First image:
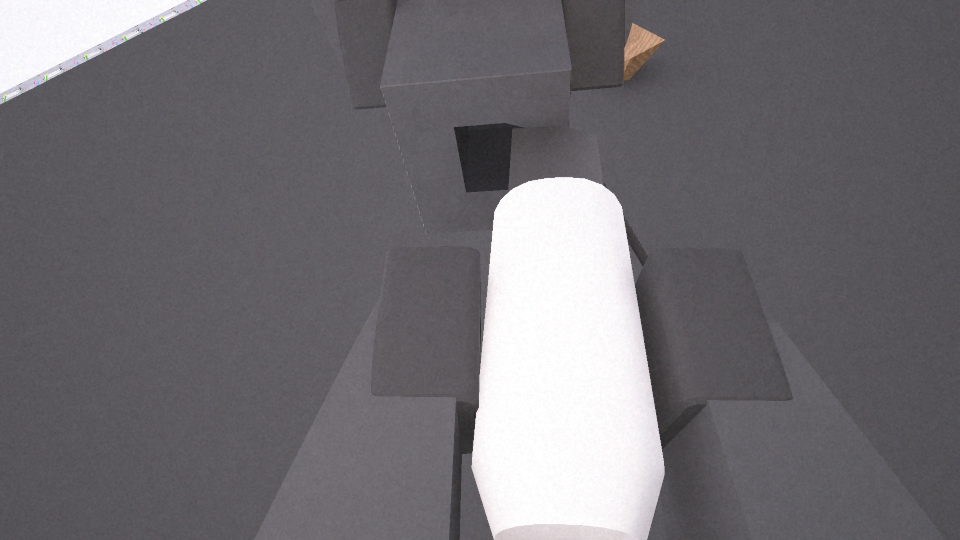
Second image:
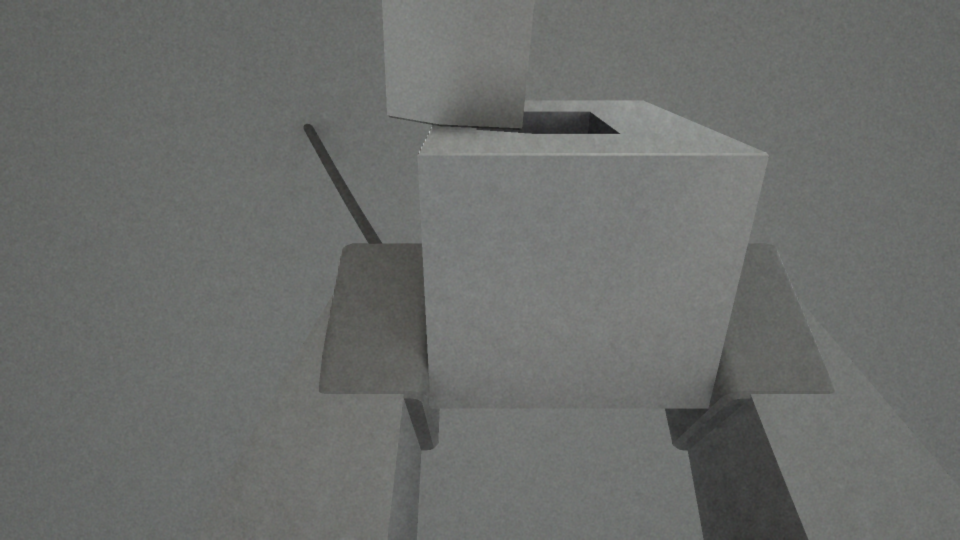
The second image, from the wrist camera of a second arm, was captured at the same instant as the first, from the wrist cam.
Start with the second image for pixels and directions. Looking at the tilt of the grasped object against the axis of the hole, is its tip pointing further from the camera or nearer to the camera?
further

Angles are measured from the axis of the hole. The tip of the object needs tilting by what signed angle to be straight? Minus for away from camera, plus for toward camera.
+7°

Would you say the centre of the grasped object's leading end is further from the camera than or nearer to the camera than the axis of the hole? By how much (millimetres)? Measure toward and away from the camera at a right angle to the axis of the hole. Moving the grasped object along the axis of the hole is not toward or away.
0 mm

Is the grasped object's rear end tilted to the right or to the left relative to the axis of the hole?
right

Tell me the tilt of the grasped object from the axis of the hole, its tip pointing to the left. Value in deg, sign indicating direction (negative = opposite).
+3

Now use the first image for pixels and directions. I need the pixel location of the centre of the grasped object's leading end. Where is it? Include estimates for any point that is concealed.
(554, 163)

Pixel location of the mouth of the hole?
(500, 159)

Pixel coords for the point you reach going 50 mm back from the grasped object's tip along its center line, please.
(564, 465)

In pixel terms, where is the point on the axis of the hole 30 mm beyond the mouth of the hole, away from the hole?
(502, 315)

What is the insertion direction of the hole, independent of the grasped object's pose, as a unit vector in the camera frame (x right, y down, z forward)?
[0.01, -0.82, 0.58]

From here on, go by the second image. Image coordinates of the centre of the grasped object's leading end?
(455, 107)

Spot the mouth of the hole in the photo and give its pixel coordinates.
(540, 121)

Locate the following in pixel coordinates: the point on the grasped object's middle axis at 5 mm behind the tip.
(456, 57)

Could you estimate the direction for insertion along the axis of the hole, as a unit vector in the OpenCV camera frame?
[0.00, 0.91, 0.42]

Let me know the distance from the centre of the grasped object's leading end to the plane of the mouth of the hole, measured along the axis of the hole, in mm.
1 mm

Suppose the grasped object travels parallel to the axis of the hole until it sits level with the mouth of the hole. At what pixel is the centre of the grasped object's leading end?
(455, 120)

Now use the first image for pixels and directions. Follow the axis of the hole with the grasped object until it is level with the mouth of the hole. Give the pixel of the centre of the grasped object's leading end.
(554, 157)

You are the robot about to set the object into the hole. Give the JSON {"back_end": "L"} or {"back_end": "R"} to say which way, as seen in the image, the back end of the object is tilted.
{"back_end": "L"}

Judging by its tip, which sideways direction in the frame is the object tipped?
Right
